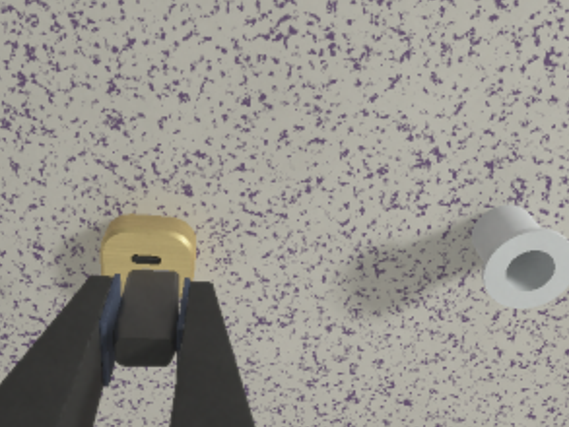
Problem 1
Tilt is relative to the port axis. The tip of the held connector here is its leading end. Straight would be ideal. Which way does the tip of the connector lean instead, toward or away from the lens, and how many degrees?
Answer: Away from the lens, 13°

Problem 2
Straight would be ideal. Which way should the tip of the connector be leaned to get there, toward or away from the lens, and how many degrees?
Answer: Toward the lens, 13°

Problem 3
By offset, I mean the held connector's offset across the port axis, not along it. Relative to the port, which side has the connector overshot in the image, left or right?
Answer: Right

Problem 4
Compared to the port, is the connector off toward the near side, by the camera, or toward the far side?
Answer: Toward the near side, 10 mm.
